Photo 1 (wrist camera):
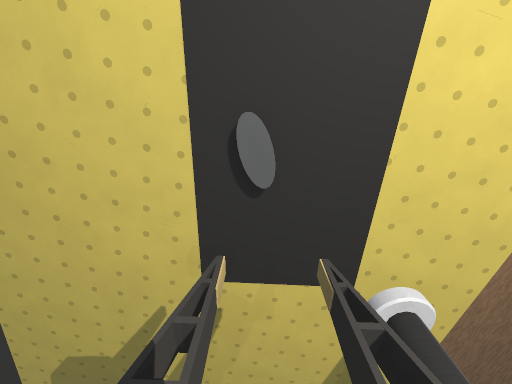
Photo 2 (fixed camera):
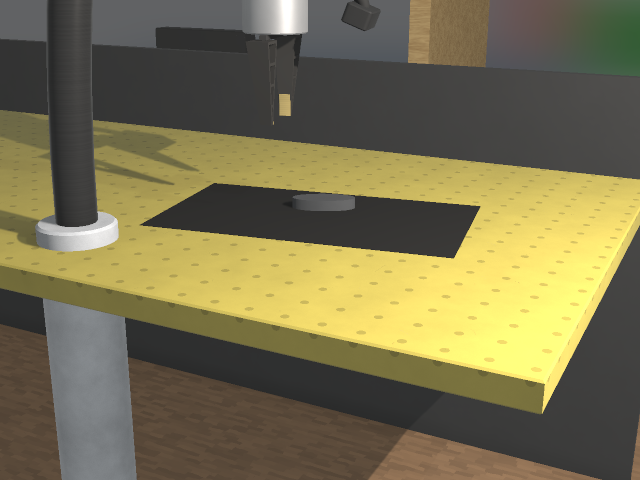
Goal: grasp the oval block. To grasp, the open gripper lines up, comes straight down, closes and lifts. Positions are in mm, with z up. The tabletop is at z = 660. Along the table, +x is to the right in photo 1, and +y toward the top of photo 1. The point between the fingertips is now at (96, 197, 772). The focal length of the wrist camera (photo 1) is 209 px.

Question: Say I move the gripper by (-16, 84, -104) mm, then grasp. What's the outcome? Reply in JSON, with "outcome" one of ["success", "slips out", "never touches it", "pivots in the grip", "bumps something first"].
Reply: {"outcome": "success"}

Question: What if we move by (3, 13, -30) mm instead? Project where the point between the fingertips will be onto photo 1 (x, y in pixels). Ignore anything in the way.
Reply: (273, 226)

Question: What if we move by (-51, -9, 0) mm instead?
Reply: (199, 275)

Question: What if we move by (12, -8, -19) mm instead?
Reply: (285, 256)

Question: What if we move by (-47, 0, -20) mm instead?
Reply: (210, 247)

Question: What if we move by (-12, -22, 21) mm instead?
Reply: (252, 317)

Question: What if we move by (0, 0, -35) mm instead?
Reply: (269, 236)

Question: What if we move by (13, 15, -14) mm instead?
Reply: (289, 235)

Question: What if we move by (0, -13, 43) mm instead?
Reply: (275, 345)
